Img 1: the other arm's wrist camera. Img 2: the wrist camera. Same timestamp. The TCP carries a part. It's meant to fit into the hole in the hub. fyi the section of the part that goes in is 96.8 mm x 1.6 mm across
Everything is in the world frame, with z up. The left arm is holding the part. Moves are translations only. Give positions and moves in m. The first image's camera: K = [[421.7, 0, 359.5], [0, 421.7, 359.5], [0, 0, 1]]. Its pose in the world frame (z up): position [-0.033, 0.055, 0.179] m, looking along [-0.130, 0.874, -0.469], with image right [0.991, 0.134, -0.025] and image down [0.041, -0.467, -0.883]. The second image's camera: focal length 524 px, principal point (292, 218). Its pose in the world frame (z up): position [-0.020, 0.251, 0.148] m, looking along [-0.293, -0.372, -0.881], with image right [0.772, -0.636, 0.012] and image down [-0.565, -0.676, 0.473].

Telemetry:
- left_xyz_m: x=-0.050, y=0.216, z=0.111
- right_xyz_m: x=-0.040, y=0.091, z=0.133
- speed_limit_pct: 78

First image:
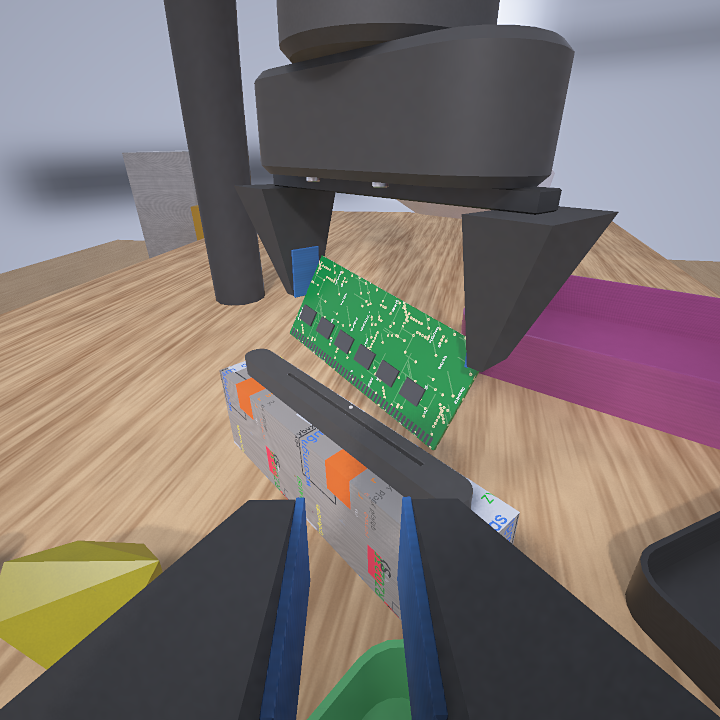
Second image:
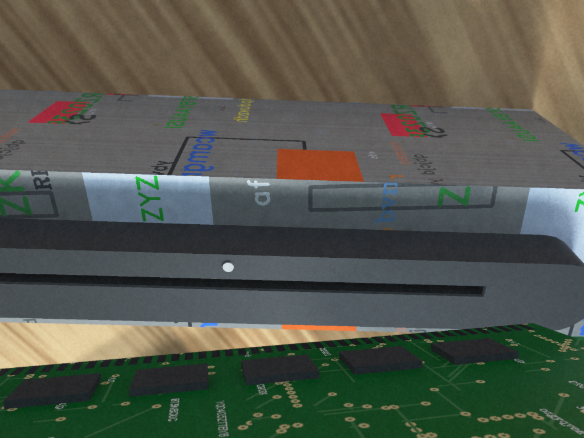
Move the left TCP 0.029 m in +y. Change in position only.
x=0.000, y=0.029, z=0.000
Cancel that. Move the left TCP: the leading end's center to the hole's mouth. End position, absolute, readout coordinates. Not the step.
x=-0.054, y=0.220, z=0.093
